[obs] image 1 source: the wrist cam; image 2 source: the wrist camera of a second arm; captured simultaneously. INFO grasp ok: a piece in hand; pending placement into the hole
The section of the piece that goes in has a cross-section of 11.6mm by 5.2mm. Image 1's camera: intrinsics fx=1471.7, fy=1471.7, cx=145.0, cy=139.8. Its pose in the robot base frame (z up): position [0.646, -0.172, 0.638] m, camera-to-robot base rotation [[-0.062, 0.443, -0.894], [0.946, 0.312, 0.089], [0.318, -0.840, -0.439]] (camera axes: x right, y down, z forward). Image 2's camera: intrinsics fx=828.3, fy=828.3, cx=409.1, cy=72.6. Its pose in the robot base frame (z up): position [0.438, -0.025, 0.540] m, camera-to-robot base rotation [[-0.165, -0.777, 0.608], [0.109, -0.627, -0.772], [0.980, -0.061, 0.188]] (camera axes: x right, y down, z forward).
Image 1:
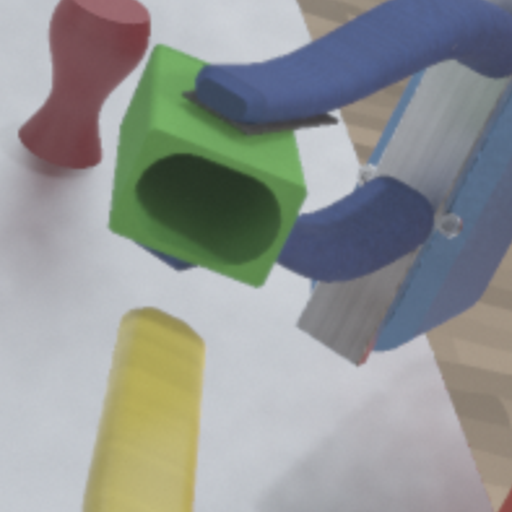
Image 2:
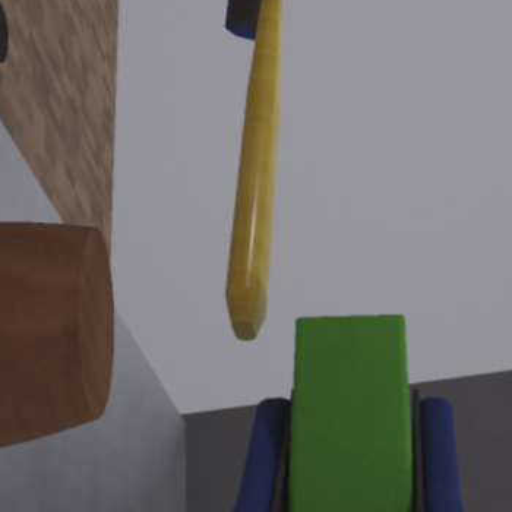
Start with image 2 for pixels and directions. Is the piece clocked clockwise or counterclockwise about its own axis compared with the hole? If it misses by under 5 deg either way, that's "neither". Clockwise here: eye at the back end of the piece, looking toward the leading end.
neither
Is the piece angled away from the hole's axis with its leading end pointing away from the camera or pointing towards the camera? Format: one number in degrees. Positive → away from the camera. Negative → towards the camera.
-3
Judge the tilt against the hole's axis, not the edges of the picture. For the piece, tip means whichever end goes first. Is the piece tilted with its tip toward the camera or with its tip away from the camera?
It's tilted 3° with its tip toward the camera.
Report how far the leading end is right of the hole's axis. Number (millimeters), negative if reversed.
-15.9
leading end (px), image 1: (164, 323)
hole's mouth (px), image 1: (207, 209)
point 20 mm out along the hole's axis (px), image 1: (210, 277)
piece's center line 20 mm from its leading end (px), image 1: (153, 399)
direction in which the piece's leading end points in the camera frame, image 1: [0.07, -0.32, 0.94]
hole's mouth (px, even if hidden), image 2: (351, 344)
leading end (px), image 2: (243, 330)
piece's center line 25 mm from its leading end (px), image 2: (256, 189)
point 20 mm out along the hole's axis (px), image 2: (350, 224)
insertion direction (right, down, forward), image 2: [0.05, 0.78, -0.63]
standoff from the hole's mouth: 2.3 mm
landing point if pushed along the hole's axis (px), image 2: (242, 345)
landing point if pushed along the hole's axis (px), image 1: (164, 315)
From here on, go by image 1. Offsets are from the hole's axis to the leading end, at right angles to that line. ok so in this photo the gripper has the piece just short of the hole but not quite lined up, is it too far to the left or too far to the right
too far to the left
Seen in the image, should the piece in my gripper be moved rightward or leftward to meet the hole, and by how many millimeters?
Rightward, 5.5 mm
